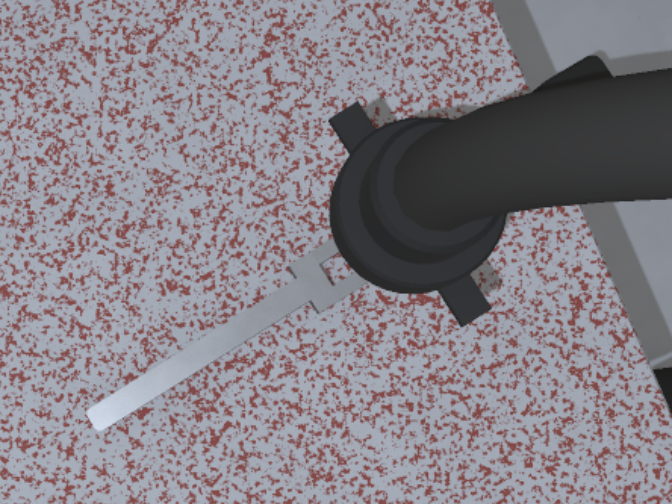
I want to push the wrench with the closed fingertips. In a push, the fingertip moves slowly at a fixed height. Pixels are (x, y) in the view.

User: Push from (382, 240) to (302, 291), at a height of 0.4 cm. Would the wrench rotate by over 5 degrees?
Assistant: No.
